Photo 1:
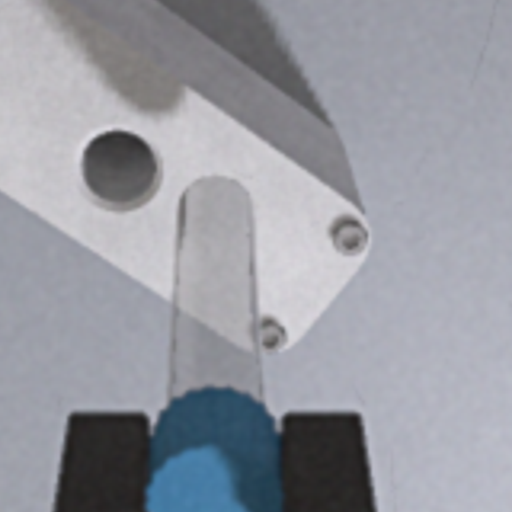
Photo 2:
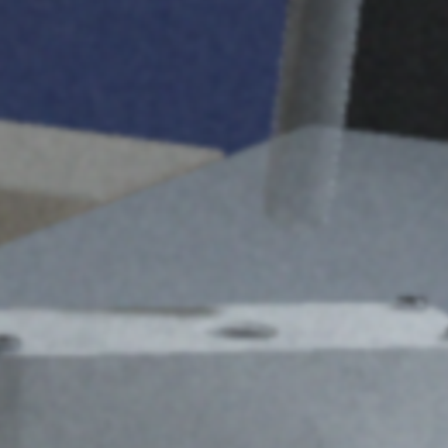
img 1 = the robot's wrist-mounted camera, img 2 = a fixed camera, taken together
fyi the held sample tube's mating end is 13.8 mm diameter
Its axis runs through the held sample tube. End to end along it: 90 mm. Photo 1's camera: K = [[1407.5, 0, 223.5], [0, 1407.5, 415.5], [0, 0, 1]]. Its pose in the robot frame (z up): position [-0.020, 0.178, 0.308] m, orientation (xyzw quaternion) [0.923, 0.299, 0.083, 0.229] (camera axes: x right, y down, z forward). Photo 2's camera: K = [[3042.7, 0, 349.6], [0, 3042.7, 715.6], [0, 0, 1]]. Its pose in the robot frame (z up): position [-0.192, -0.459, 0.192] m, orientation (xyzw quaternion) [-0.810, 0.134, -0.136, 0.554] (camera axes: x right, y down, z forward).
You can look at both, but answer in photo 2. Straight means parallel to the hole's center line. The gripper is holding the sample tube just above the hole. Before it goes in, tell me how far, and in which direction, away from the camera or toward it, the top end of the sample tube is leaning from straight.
3 degrees, toward the camera
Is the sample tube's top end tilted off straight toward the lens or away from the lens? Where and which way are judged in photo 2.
Toward the lens, 3 degrees.
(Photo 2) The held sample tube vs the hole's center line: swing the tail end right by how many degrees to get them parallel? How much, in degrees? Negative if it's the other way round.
-4
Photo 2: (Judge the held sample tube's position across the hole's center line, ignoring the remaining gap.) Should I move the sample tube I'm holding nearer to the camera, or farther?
I should move it nearer.
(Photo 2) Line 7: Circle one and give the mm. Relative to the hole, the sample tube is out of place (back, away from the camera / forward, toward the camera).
Back, away from the camera, 15 mm
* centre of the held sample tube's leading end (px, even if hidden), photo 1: (215,198)
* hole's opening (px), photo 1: (118,169)
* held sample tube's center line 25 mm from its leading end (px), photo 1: (215,262)
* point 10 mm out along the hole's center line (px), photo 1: (115,186)
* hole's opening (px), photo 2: (237,329)
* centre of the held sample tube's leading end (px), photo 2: (292,234)
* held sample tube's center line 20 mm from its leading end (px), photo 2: (305,137)
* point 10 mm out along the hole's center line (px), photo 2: (239,280)
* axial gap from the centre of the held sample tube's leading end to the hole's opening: 17 mm
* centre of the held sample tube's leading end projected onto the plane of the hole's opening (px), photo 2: (286,315)
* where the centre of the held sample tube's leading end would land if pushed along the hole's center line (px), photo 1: (214,168)
